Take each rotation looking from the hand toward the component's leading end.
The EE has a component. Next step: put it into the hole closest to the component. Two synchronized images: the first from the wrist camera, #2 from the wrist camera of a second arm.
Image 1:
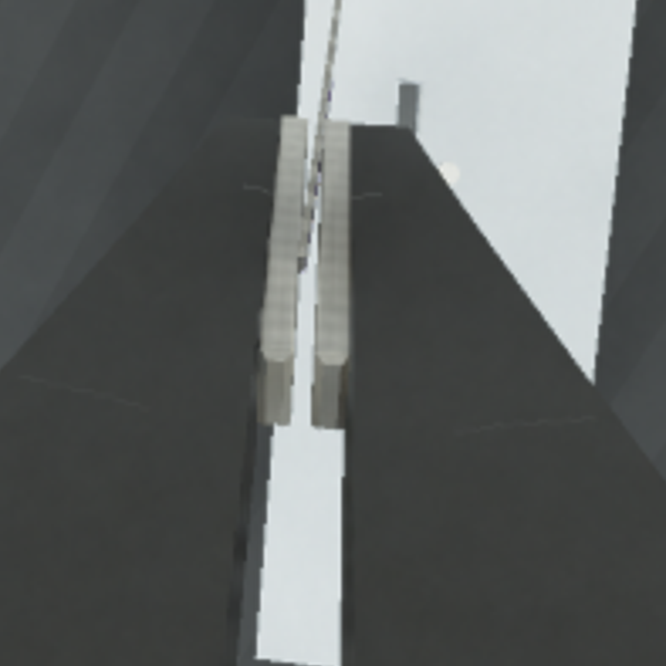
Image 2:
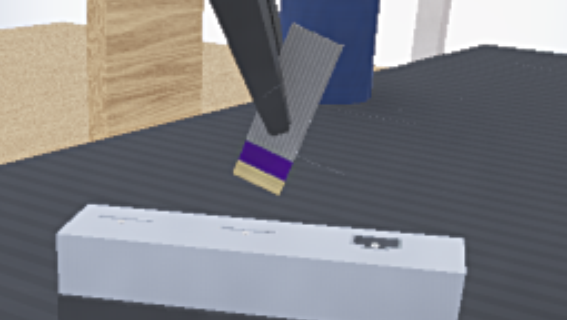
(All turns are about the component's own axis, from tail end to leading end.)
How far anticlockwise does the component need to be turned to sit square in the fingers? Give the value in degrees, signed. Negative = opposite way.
5.2
